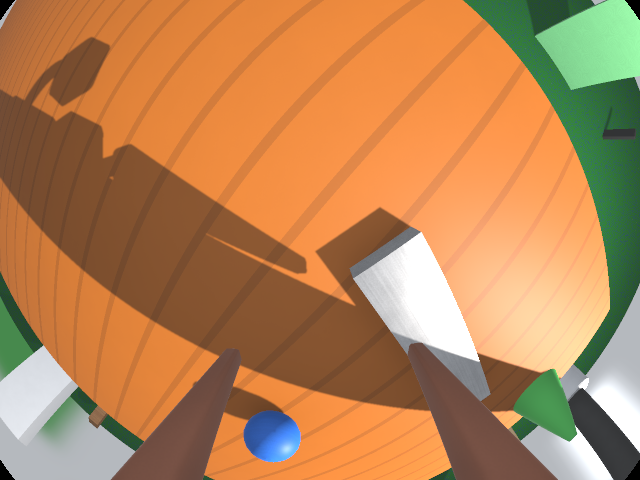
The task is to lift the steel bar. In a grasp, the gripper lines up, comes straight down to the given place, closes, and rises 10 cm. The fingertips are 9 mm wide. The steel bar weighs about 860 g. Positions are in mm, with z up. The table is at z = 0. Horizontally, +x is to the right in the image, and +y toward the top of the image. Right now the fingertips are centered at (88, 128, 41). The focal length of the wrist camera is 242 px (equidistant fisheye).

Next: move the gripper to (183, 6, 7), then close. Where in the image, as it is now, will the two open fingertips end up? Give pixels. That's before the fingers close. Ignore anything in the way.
(386, 427) and (462, 410)

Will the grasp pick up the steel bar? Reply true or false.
false

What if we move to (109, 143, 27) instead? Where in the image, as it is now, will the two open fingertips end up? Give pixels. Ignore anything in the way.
(285, 316) and (441, 306)

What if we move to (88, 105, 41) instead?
(248, 387) and (399, 383)

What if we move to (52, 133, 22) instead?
(189, 319) and (330, 323)

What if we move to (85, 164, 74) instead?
(182, 332) and (452, 325)
